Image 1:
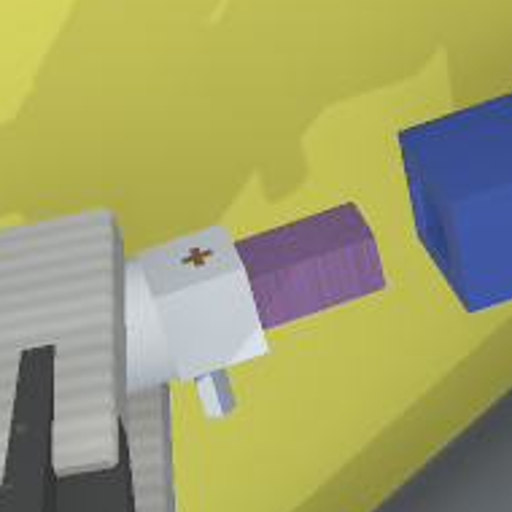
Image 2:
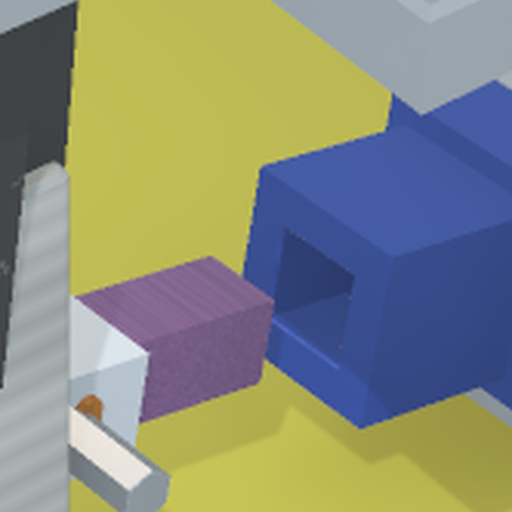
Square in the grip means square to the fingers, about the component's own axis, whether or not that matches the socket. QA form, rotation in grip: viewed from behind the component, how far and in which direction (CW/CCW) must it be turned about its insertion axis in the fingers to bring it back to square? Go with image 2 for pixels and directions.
4.1° CW
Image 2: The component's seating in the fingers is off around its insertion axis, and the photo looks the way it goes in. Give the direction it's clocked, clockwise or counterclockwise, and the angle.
counterclockwise, 4.1°
